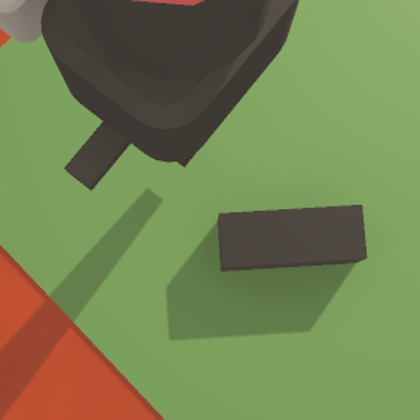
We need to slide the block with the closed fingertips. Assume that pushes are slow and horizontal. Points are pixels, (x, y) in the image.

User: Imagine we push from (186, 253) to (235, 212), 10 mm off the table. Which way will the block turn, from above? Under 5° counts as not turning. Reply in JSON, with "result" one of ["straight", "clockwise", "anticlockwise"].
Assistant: {"result": "clockwise"}
